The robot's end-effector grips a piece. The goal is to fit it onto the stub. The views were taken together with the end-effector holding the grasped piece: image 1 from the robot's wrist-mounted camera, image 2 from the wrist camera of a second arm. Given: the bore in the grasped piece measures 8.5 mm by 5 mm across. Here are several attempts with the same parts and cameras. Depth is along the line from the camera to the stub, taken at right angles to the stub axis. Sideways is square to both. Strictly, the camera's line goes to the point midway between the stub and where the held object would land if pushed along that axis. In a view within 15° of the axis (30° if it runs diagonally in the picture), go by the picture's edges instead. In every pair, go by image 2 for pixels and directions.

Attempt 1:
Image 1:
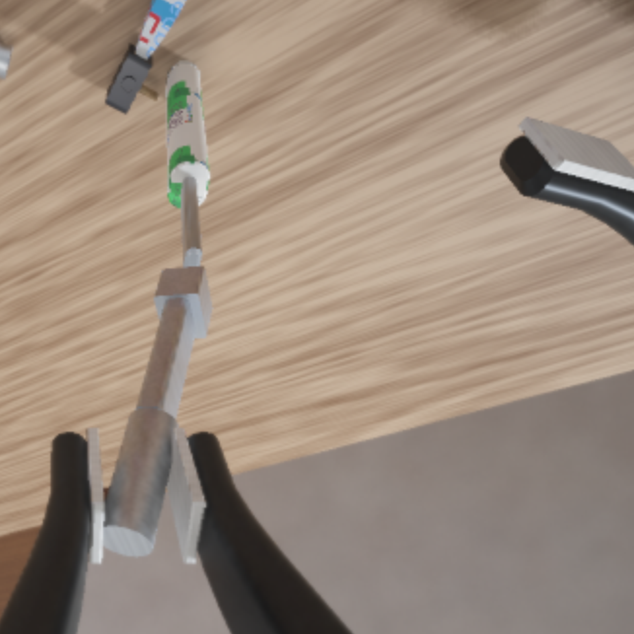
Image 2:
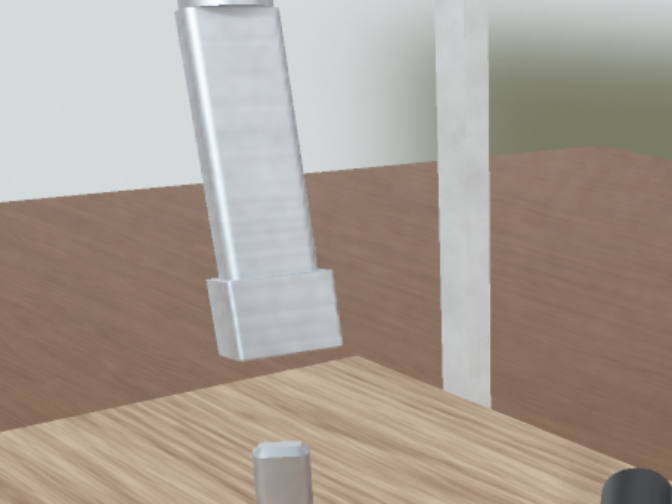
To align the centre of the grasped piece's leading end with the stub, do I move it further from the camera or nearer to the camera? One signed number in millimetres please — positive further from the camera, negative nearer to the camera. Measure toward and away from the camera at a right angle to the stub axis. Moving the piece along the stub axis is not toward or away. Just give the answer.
-1.9
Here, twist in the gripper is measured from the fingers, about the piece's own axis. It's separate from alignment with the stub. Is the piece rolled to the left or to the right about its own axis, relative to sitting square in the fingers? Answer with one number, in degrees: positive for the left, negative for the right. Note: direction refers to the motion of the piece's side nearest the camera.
-19
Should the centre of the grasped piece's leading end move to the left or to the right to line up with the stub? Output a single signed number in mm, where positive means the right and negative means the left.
-1.0

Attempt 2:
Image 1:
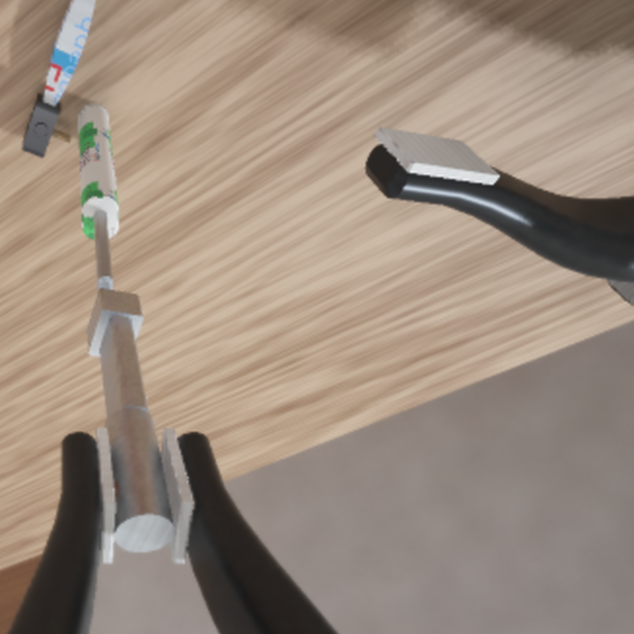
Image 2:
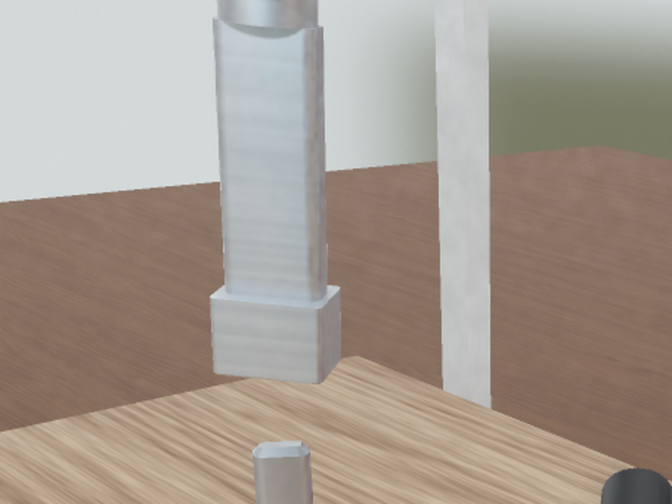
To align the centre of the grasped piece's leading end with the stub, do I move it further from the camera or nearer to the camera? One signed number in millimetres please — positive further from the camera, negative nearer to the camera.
1.3
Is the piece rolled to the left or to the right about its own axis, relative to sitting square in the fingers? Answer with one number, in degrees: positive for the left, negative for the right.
12
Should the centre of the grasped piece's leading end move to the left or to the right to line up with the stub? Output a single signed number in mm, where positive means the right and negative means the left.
-0.6

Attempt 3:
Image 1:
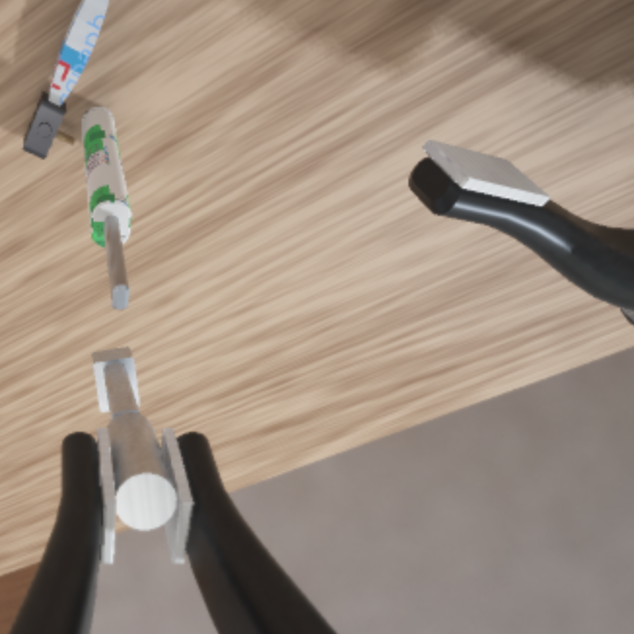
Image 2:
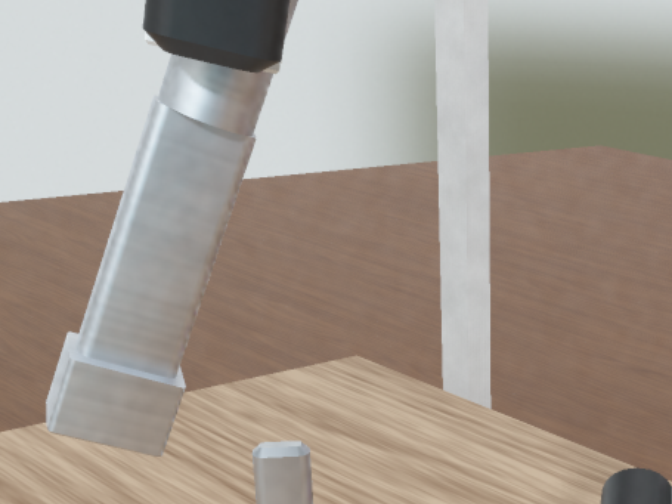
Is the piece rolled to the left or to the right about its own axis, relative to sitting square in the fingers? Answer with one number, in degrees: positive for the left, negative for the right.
-9
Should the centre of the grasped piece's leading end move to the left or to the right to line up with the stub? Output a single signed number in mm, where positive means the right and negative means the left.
22.7

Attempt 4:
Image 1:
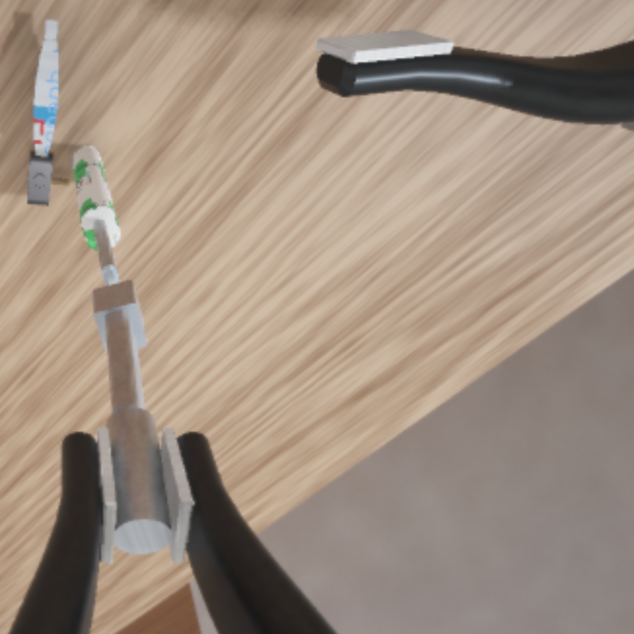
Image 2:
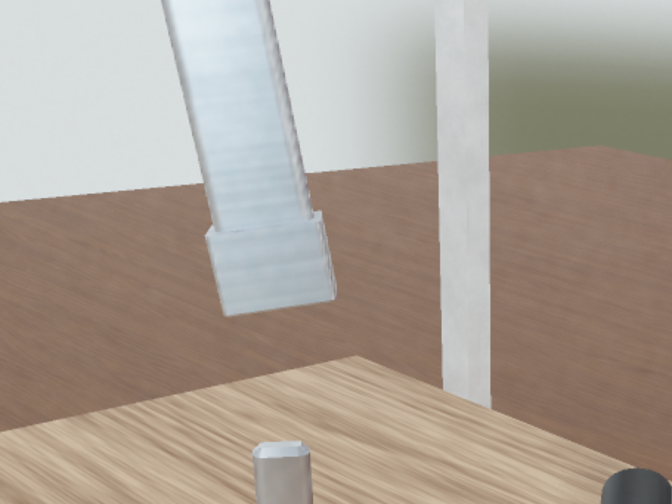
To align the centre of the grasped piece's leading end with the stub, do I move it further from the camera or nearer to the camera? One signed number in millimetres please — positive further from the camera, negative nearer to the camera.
0.6
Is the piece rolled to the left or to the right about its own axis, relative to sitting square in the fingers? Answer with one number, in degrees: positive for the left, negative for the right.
-17
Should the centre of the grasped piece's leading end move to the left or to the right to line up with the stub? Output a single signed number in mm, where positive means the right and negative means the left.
-1.6

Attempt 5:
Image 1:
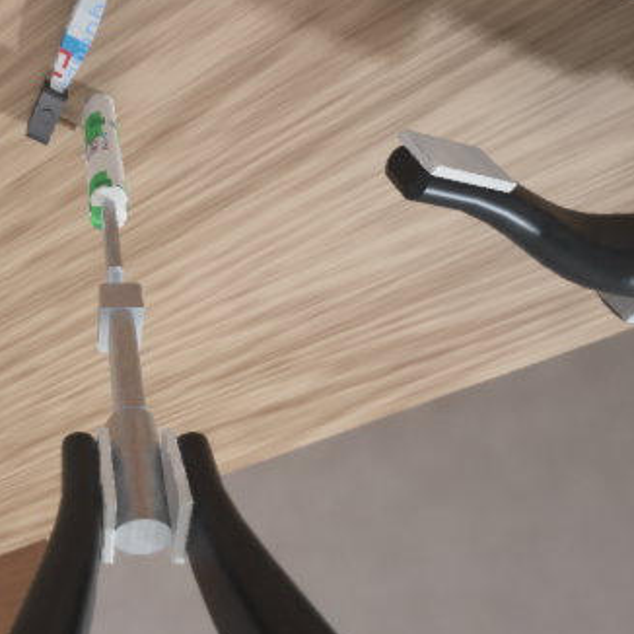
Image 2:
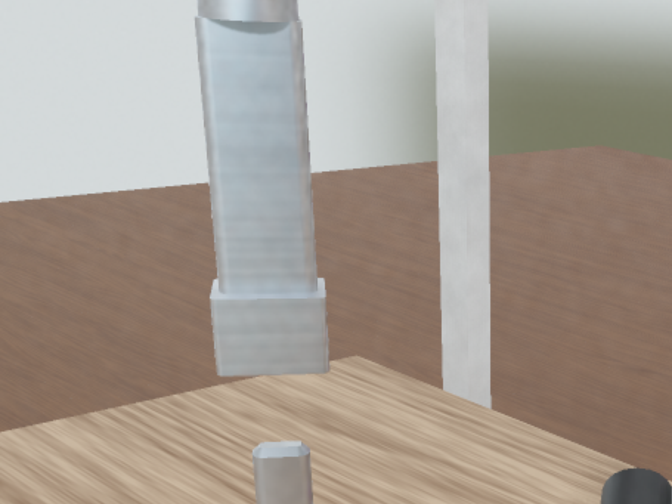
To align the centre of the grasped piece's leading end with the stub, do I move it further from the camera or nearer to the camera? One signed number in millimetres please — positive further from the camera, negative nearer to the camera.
0.0
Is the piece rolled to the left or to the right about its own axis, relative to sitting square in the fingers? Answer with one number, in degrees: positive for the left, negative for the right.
0
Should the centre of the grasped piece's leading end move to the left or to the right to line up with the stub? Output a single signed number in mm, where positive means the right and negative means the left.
0.0
